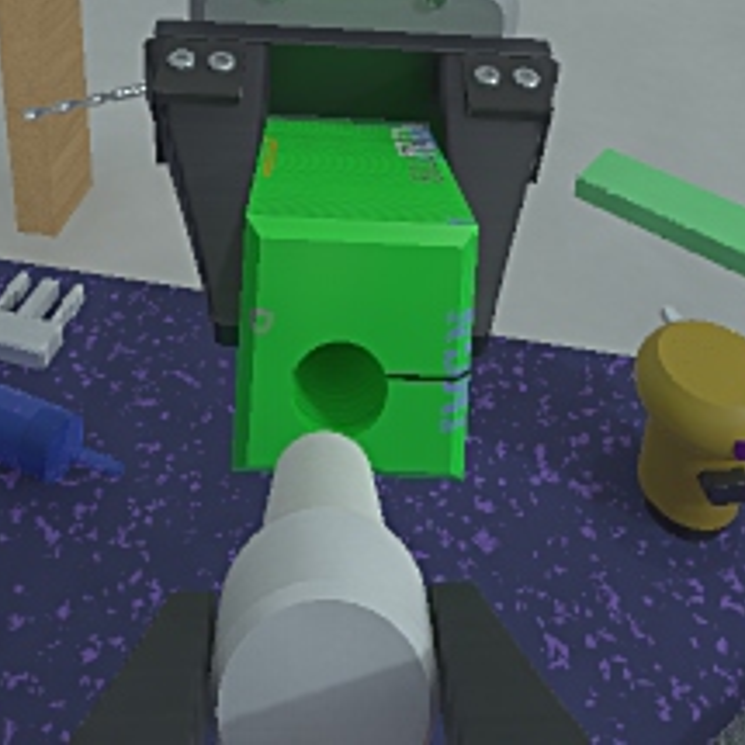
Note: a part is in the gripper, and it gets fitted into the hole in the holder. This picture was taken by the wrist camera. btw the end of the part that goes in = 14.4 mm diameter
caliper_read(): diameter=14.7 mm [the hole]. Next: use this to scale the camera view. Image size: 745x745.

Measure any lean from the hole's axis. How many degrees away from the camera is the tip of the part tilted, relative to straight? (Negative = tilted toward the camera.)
2°

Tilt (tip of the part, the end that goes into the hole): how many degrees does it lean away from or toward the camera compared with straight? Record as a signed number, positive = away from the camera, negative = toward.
2°

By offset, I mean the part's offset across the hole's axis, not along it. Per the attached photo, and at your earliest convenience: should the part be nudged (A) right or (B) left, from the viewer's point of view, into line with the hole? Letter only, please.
A

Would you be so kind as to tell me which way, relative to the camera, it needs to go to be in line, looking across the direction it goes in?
Away from the camera

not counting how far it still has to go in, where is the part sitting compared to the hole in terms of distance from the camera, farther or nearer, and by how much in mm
nearer, 2.7 mm

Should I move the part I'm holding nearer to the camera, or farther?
I should move it farther.
